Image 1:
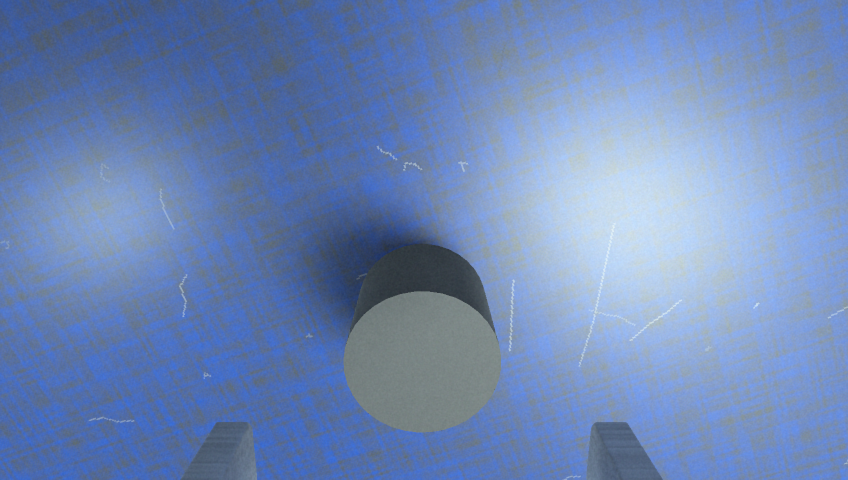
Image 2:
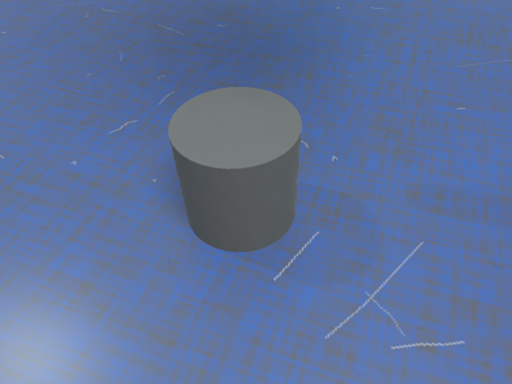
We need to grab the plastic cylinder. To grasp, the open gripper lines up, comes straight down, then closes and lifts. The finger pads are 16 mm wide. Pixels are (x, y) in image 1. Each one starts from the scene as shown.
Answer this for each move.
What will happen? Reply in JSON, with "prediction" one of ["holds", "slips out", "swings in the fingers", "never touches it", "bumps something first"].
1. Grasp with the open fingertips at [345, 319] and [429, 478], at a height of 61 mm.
{"prediction": "never touches it"}
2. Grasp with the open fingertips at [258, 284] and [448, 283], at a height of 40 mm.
{"prediction": "bumps something first"}
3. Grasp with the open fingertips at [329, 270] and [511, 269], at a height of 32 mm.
{"prediction": "slips out"}
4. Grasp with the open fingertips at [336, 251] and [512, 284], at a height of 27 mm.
{"prediction": "slips out"}
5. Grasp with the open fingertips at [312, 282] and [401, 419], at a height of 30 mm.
{"prediction": "slips out"}
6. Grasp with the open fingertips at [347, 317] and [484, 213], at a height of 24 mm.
{"prediction": "bumps something first"}
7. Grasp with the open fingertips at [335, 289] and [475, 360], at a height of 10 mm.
{"prediction": "holds"}
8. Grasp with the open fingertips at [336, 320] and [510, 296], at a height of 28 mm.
{"prediction": "holds"}
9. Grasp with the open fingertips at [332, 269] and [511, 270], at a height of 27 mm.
{"prediction": "slips out"}
